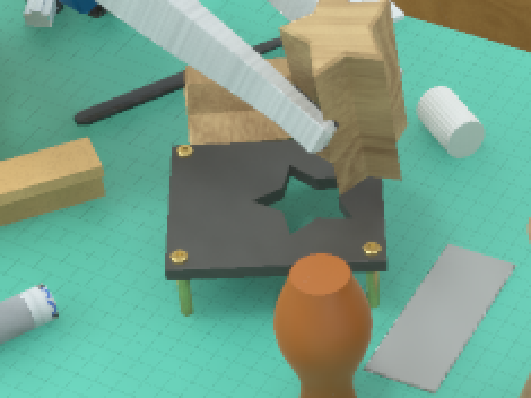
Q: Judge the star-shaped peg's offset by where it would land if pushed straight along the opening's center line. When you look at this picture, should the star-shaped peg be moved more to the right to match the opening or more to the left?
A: left
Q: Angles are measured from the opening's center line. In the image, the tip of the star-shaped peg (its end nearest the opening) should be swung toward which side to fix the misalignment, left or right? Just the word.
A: left
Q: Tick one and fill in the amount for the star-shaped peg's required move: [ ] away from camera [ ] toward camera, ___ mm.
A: Toward camera, 11 mm
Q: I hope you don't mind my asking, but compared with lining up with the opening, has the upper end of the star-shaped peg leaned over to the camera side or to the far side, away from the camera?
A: Camera side
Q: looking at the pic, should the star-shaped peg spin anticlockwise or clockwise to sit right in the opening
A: anticlockwise
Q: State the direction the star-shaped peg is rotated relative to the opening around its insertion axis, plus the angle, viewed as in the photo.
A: clockwise, 8.6°
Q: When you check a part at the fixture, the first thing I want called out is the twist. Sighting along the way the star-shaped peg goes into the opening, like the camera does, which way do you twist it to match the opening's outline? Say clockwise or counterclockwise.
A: counterclockwise
